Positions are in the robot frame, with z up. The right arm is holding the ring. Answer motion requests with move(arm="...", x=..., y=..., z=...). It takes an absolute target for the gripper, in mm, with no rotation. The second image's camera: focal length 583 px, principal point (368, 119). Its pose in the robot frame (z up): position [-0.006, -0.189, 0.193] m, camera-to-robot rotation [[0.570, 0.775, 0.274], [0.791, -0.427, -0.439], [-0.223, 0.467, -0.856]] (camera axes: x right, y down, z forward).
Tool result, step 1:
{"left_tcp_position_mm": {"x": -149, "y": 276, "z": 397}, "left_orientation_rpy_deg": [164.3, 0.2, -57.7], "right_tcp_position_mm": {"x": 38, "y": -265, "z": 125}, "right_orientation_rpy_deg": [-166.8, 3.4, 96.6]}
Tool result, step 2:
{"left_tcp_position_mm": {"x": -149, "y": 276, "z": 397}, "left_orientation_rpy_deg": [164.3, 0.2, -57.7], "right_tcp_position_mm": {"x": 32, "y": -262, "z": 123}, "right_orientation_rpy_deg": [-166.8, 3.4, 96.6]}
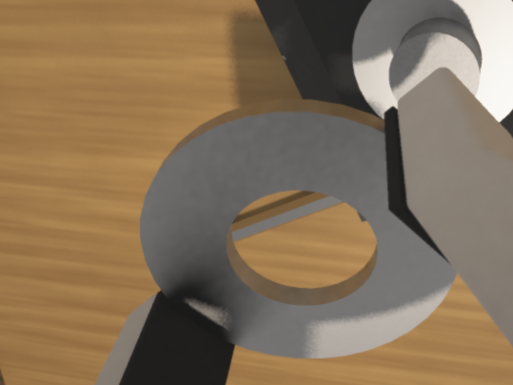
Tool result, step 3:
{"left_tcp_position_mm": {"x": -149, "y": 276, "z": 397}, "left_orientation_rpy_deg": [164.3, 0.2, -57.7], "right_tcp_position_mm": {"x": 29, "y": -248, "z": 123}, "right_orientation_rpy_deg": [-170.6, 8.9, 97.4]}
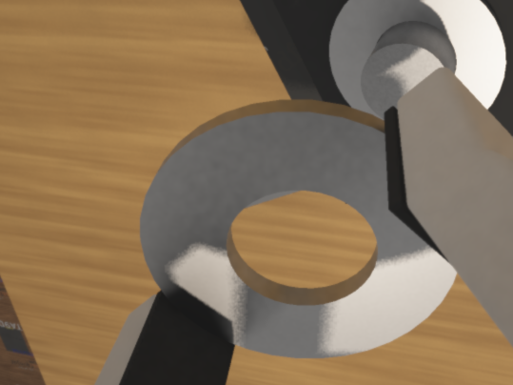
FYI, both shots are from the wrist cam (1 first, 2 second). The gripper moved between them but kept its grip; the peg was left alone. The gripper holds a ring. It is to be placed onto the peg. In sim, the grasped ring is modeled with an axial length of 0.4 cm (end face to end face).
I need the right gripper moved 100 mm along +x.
move(arm="right", x=129, y=-248, z=123)

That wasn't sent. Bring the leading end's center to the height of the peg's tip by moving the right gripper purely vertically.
move(arm="right", x=29, y=-248, z=57)
